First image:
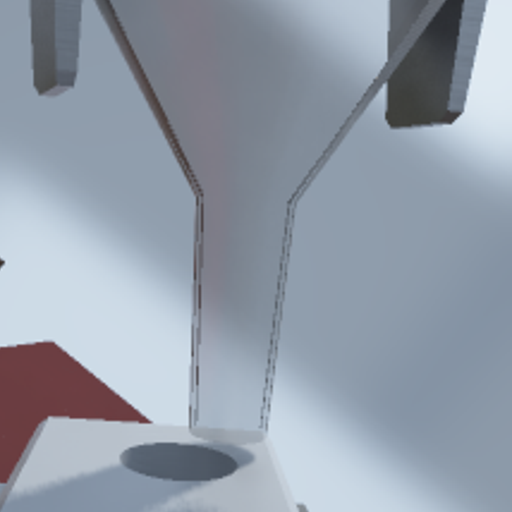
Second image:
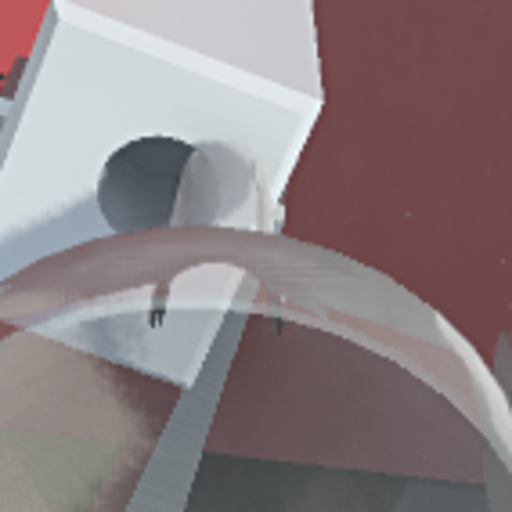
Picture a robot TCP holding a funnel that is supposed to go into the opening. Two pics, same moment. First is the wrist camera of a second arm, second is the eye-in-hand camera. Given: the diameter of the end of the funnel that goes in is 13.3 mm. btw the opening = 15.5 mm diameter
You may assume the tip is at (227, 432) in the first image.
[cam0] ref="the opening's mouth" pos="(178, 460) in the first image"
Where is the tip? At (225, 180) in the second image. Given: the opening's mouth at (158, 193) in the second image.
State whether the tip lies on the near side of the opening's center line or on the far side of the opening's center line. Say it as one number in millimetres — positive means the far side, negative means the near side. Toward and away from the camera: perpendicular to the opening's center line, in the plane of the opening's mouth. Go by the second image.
-4.0
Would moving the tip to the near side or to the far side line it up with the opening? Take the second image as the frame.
far side
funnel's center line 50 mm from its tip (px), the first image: (256, 59)
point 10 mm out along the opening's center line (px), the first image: (183, 386)
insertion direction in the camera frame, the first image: [-0.07, 0.99, 0.13]
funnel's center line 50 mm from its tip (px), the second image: (209, 426)
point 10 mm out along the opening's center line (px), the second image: (152, 230)
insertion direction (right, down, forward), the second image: [0.04, -0.31, 0.95]
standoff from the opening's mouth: 2.5 mm
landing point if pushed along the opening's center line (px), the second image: (226, 171)
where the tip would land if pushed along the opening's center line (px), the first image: (226, 450)
